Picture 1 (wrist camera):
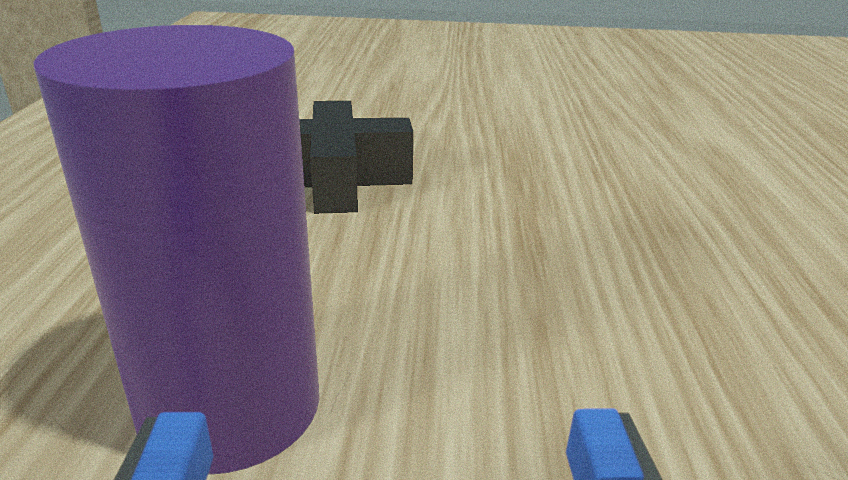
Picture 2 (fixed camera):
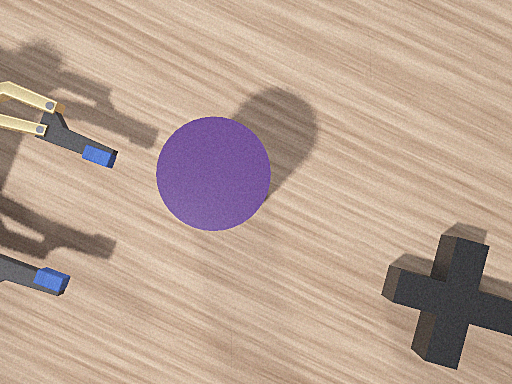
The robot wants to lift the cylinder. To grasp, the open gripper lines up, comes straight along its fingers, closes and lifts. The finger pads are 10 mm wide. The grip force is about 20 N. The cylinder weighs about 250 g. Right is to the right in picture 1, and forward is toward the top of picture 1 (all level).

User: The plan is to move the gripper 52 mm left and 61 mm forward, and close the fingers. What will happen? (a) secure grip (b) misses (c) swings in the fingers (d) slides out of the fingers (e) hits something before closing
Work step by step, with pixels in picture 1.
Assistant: Open fingertips: [79, 257] and [337, 258]
Their height above the table: 56 mm
Way in: clear.
The fingers overlap it by 26 mm from their tips.
Width at the pads: 55 mm
Once gripped, the pads press on it about 5° from head-on.
Weight: about 250 g
Center of mass: [205, 254]
The pads can hold that.
Answer: a

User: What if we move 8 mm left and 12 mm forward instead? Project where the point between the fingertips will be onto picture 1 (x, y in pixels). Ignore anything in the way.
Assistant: [357, 387]
